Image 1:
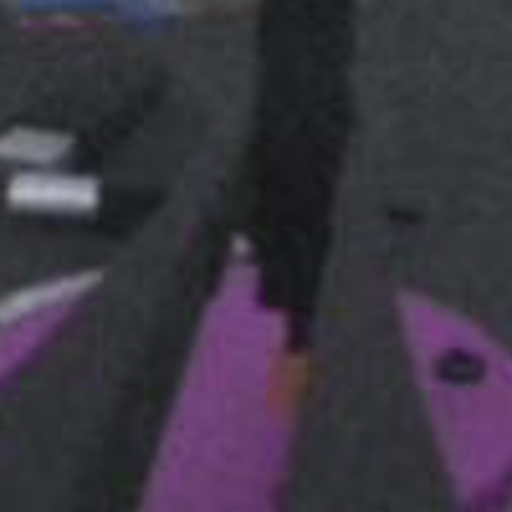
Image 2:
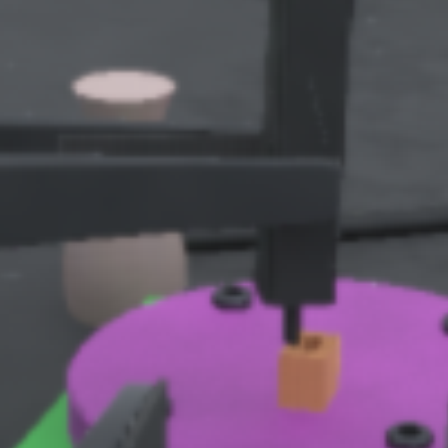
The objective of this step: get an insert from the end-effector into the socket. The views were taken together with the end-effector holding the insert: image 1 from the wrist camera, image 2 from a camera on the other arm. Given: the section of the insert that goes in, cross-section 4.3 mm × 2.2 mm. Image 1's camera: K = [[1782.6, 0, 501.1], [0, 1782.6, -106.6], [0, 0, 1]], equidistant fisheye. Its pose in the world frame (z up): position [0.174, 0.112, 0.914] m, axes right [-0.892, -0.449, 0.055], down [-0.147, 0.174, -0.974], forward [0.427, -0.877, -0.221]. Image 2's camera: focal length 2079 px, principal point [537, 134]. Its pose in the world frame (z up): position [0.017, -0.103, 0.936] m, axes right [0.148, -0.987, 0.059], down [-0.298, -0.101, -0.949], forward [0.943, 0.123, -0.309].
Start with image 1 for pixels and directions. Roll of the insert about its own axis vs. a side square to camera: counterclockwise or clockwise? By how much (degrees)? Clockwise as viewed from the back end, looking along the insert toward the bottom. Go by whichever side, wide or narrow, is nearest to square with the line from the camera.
Can't tell exactly from this view: probably between 19 deg clockwise and 44 deg counterclockwise. I'd look again from closer, or from another side.
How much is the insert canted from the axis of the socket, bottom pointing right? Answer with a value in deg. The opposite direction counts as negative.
0
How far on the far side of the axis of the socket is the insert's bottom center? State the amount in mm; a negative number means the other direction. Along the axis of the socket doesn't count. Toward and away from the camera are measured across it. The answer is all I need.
-2
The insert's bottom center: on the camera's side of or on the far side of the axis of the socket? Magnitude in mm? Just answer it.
Camera's side, 2 mm
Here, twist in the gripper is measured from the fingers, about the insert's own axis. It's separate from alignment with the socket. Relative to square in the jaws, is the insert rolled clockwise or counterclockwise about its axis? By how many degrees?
Unclear from this view: somewhere between 26 deg clockwise and 9 deg counterclockwise. A closer look or another angle would help.
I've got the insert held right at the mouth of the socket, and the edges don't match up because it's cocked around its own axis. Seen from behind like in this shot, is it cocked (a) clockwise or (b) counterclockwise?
b
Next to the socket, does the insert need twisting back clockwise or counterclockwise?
clockwise
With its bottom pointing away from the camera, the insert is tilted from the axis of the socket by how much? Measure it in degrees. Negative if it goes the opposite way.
-2
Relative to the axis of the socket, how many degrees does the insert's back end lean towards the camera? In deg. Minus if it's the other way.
-2
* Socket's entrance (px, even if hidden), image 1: [314, 343]
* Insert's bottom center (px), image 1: [301, 350]
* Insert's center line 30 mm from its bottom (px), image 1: [305, 94]
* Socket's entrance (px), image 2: [310, 343]
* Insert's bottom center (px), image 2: [290, 340]
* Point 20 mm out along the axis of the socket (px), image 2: [313, 204]
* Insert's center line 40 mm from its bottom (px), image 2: [307, 54]
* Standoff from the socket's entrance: 0 mm
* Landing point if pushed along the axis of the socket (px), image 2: [290, 341]
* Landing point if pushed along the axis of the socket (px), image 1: [301, 352]
